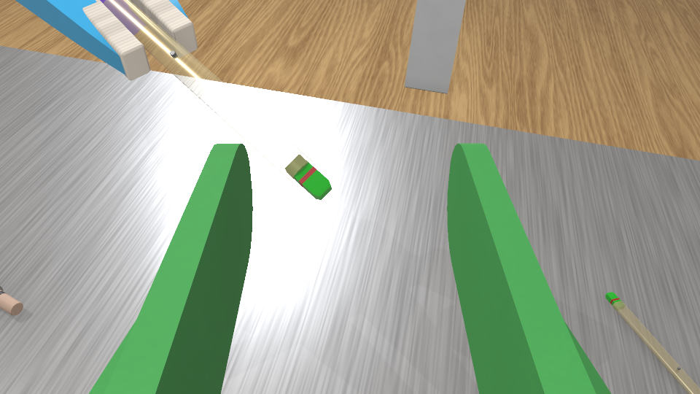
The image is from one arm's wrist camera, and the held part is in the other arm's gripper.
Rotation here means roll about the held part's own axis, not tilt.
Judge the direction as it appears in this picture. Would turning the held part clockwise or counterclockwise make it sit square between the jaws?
clockwise
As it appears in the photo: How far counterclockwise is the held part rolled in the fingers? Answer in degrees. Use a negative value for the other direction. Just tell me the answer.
16.8
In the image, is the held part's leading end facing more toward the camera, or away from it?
toward
